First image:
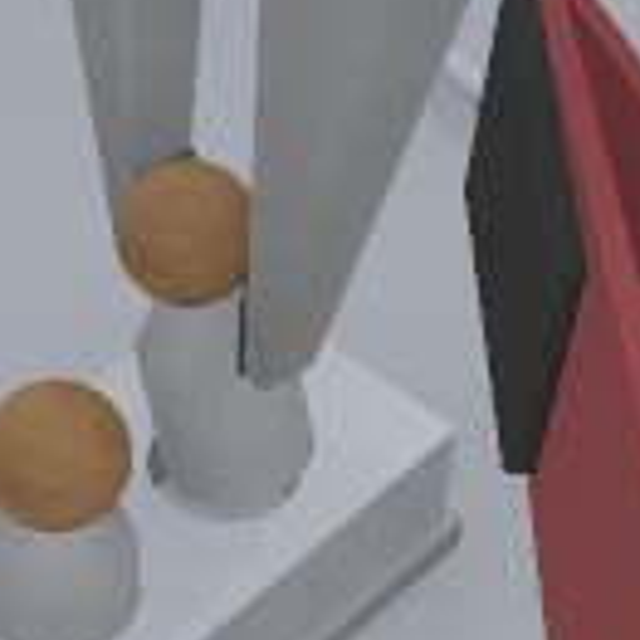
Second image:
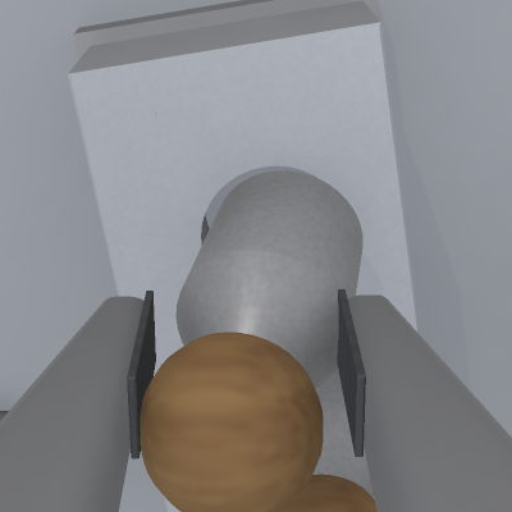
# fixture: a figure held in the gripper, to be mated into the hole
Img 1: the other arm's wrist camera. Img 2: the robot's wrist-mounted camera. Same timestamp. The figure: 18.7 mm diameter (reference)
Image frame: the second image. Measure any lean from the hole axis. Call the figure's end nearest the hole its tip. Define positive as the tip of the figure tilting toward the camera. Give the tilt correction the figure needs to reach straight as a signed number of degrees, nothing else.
-6
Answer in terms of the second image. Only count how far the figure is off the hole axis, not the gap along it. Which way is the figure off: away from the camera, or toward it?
toward
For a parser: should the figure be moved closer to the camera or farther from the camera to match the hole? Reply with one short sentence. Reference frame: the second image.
It should be moved farther from the camera.
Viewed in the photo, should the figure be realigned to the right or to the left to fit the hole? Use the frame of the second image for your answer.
Left
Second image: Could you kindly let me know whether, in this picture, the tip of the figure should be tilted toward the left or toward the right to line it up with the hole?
The tip should be tilted toward the left.
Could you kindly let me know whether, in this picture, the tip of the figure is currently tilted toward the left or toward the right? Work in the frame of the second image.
The tip is tilted toward the right.
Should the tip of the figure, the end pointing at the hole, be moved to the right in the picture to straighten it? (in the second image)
No
